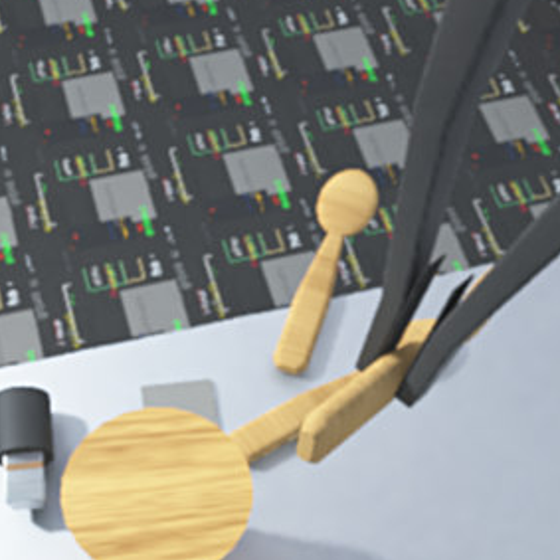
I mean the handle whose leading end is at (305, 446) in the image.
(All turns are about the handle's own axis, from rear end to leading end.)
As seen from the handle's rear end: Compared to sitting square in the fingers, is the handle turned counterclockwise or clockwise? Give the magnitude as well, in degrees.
clockwise, 11°
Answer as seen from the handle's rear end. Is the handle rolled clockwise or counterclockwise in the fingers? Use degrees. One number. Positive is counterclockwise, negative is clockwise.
-11
